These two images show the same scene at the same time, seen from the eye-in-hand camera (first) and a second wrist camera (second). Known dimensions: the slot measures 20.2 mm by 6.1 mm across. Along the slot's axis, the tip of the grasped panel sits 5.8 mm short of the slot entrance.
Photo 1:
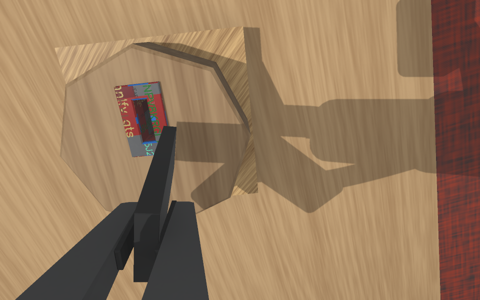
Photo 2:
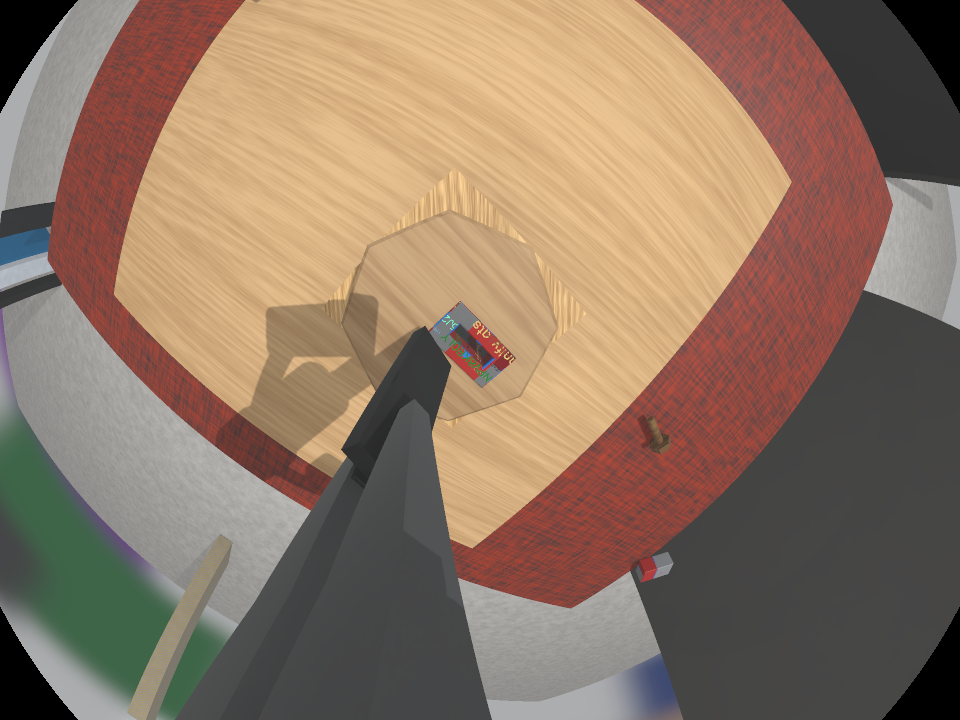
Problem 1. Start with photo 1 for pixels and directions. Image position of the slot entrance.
(144,121)
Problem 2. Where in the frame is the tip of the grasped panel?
(169,147)
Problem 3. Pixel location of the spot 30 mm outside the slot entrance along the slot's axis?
(121,144)
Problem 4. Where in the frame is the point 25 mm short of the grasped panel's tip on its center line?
(163,170)
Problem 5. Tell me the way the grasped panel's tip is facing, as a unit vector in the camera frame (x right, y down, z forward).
[-0.14, -0.36, 0.92]
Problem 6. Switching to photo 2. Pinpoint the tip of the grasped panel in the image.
(432,349)
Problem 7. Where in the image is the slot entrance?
(471,346)
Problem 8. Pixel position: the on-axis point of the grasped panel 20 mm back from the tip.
(422,372)
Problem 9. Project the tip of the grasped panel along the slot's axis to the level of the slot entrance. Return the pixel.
(434,344)
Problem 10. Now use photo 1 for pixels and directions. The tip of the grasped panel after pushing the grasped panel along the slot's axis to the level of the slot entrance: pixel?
(171,142)
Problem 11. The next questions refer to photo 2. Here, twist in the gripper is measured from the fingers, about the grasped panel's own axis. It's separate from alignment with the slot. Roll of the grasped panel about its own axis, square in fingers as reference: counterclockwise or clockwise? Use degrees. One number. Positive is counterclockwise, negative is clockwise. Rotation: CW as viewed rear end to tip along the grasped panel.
-7
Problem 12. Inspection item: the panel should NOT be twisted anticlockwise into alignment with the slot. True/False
False
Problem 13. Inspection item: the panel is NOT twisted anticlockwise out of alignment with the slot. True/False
True
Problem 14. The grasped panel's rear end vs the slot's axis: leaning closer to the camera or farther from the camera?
farther
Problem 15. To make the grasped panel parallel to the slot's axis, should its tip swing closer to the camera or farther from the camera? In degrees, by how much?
5 deg farther
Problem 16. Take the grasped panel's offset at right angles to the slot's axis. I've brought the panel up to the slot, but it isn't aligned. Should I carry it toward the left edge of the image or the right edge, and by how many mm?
The right edge, 15 mm
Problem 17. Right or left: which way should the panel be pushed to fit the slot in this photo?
It should be pushed to the right.
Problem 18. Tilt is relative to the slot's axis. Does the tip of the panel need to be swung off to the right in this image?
No.
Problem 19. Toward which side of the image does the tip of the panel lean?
Right
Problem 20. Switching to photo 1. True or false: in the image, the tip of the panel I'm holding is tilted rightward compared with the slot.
False
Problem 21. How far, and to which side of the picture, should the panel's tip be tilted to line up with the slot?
7° to the right
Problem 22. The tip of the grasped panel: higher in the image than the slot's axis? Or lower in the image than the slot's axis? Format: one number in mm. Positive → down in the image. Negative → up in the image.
10
